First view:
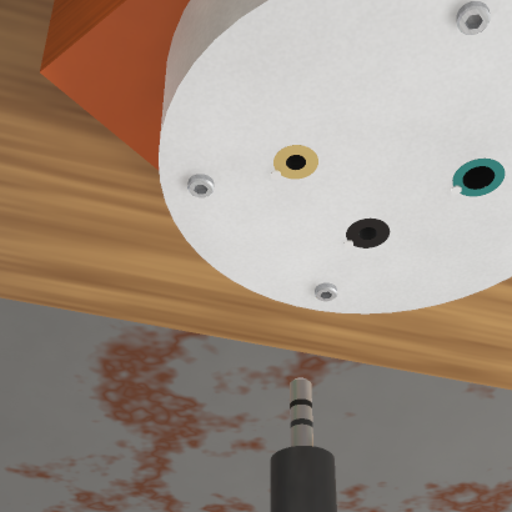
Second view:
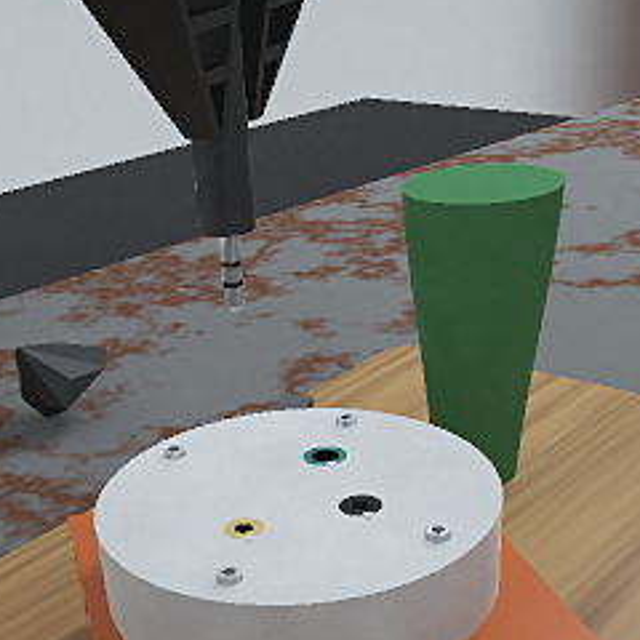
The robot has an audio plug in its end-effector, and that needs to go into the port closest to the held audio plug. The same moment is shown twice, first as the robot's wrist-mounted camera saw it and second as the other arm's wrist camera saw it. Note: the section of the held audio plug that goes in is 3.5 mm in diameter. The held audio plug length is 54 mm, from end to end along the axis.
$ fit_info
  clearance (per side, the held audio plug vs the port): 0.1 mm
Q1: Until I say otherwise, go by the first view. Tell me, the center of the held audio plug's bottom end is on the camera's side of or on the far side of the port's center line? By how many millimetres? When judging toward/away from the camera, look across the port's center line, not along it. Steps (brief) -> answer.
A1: The first view: tip at (300, 381), port at (295, 162)
The second view: tip at (235, 308), port at (243, 528)
Let g be the gap along the axis, d the offset away from the first view's camera, and s the offset to the right in the first view
s ≈ -0.3 mm
In the first view it looks 33.7 mm out along the axis: 0.69 g + 0.73 d = 33.7
In the second view it looks 39.3 mm out along the axis: 0.87 g - 0.21 d + 0.45 s = 39.3
Solving: g = 46.0 mm, d = 2.7 mm
So: 2.7 mm to the far side
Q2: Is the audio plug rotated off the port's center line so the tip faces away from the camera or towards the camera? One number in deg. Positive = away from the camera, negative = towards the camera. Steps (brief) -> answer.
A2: If it were straight, the audio plug would be seen about 58° from end-on
It's seen about 58° from end-on
Its tail end leans 58 - 58 = 0°
So: 0
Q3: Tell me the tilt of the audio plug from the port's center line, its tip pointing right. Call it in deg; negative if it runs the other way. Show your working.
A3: Tip at (300, 381)
20 mm back along its center line: (303, 496)
If it were straight, that would be at (303, 496)
The difference has a component of 0.0 px right
At about 6.79 px/mm, that's 0.0 / 6.79 = 0.0 mm
Its tail end leans asin(0.0 / 20) = 0° that way
So: 0
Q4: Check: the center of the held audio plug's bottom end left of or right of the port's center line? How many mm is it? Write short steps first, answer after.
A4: Tip at (300, 381), port at (295, 162)
Gap along the axis ≈ 46.0 mm
Pushed straight in, it lands at (294, 173)
Its miss has a component of 1.6 px left
Scale that way ≈ 5.38 px/mm
Offset = 1.6 / 5.38 = 0.3 mm
So: 0.3 mm left
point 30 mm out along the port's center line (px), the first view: (299, 291)
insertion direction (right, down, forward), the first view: [0.00, -0.86, 0.51]
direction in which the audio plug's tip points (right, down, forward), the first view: [0.00, -0.86, 0.51]
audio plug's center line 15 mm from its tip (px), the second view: (227, 223)
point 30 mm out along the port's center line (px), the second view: (230, 389)
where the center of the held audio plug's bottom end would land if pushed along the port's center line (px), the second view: (256, 530)
